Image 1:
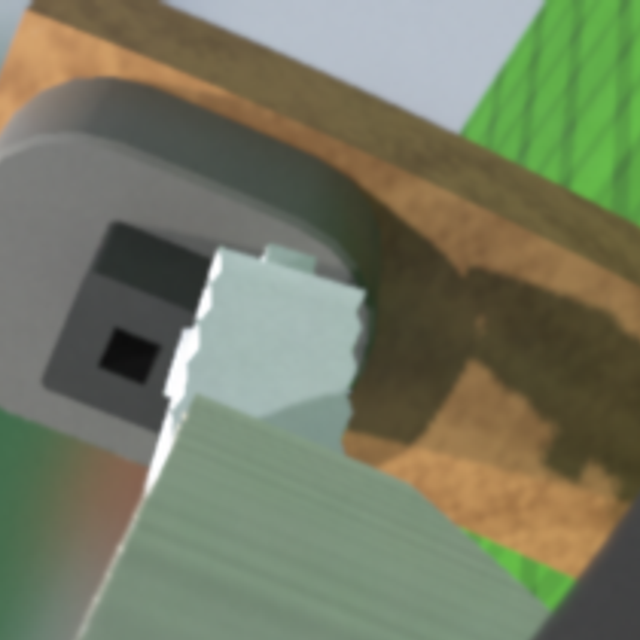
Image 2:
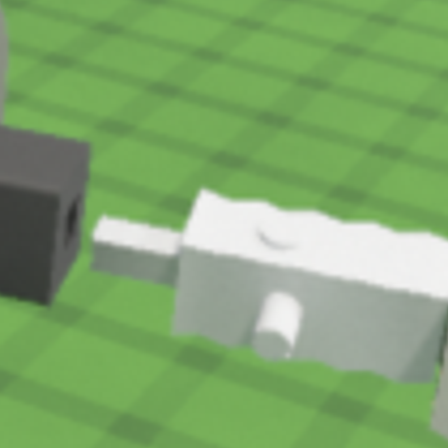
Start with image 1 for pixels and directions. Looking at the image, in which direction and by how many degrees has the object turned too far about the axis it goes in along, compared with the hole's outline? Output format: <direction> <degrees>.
counterclockwise 7.6
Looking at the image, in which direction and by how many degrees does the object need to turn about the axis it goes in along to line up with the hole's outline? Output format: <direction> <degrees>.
clockwise 7.6
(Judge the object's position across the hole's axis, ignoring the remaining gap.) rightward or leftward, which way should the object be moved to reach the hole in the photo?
leftward
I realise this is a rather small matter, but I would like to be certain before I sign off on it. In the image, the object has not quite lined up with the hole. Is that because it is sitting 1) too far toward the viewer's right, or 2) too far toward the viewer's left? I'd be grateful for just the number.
1
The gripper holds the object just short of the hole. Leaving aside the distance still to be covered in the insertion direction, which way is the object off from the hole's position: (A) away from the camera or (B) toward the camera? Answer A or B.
B
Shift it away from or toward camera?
Away
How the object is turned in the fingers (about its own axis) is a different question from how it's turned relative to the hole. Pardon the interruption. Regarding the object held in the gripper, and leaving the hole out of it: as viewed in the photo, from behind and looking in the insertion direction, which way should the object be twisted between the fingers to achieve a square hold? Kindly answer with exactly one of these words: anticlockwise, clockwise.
clockwise
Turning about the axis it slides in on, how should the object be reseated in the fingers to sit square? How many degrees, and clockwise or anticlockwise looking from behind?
7.6 degrees clockwise
